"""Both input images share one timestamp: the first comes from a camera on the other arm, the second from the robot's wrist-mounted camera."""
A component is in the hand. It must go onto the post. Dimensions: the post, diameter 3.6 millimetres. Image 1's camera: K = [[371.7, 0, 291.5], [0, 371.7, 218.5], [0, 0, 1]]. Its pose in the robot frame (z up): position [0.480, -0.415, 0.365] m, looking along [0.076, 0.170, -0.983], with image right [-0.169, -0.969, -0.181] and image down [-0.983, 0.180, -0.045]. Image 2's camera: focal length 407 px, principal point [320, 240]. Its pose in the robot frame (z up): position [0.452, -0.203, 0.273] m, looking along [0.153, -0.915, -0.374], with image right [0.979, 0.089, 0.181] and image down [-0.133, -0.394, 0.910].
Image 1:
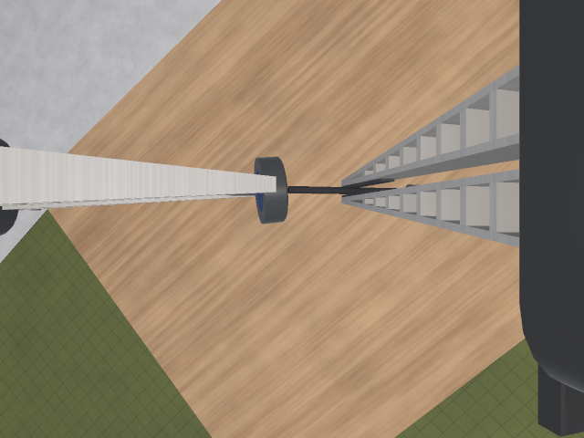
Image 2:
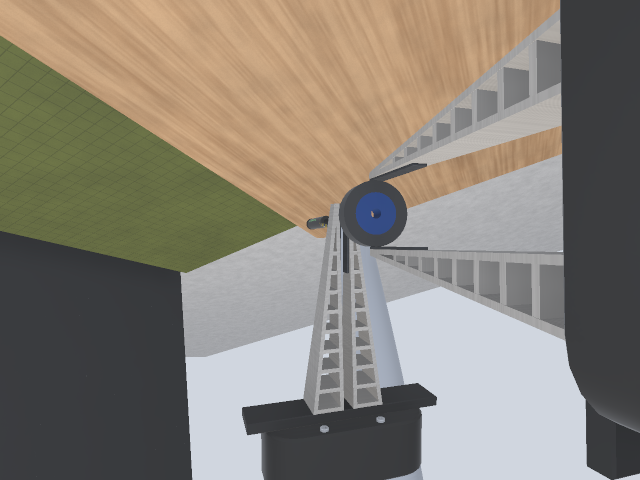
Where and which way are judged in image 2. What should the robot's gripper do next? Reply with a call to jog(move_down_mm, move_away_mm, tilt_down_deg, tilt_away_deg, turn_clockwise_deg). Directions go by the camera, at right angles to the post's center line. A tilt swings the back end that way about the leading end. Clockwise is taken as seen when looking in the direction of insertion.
jog(-0.5, 0.1, 1, 6, 0)
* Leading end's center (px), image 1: [280, 189]
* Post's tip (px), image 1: [288, 189]
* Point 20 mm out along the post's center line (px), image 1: [247, 188]
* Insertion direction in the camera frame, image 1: [0.97, 0.00, 0.23]
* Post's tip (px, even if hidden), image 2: [365, 214]
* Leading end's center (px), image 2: [368, 215]
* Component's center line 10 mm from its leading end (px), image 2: [375, 213]
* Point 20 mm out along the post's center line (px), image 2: [383, 211]
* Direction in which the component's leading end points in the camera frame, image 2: [-0.20, 0.01, 0.98]
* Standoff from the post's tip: 3.8 mm
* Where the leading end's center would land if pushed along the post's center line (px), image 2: [365, 215]
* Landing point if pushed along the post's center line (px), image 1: [288, 189]
